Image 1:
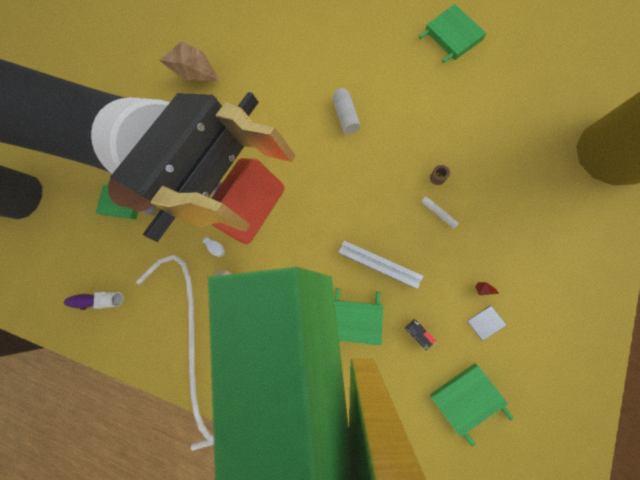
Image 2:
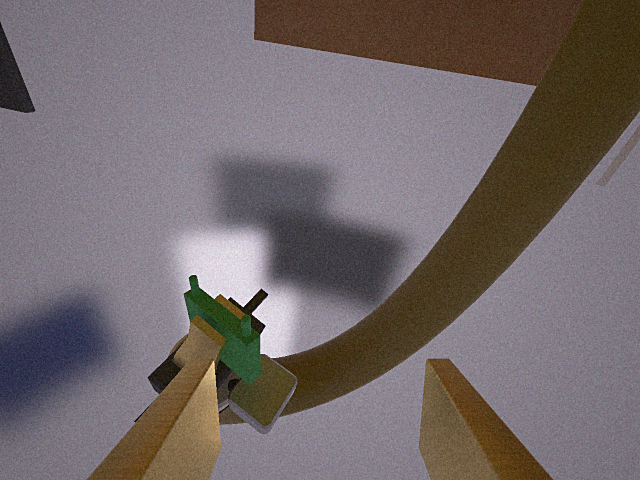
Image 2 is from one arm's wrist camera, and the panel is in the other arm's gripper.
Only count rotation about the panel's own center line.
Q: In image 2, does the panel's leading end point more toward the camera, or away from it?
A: toward
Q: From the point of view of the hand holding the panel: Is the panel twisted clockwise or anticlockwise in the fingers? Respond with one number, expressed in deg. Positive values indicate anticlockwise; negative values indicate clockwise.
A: +6
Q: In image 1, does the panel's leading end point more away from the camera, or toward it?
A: away
